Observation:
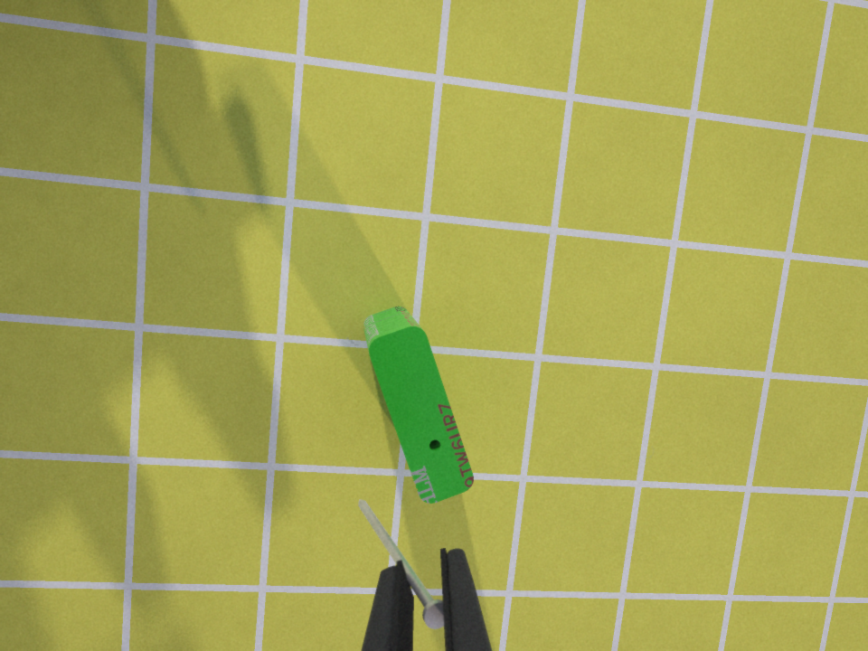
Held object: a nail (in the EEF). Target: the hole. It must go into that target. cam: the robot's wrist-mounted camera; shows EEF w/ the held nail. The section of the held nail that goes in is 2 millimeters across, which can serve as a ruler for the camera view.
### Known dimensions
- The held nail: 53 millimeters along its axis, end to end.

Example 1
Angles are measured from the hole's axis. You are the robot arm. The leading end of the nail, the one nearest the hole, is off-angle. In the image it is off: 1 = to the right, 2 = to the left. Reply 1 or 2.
2
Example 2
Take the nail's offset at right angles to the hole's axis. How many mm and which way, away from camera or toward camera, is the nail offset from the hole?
8 mm away from the camera.
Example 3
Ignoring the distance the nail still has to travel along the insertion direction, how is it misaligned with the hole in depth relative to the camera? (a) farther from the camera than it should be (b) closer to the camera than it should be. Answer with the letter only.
a
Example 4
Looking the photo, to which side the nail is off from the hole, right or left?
Left
